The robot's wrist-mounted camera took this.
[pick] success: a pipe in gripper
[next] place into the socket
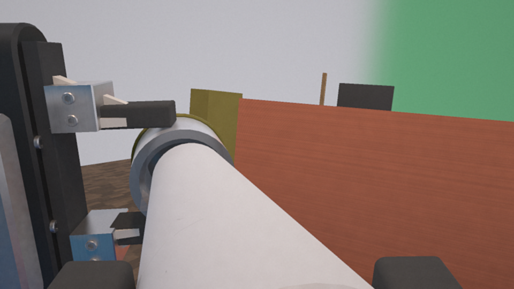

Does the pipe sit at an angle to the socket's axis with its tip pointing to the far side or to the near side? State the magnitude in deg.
Far side, 7°
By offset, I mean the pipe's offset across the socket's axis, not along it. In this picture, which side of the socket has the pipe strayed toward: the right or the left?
It has strayed toward the right.
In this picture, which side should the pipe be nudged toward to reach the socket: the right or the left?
It should be nudged toward the left.
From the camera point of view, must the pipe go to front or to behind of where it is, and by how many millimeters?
To behind, 0.9 mm
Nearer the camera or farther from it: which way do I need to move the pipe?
Farther from it.
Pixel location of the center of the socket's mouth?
x=184, y=180
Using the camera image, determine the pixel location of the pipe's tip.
x=191, y=180
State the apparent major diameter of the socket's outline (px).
78 px
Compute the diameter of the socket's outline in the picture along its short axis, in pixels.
71 px
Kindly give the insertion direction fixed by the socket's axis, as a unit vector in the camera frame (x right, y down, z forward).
[-0.26, -0.24, 0.94]
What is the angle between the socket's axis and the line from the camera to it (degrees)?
20°
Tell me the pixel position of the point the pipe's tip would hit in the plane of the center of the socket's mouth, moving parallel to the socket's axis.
x=190, y=176
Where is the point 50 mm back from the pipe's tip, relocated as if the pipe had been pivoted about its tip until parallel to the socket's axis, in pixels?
x=208, y=249
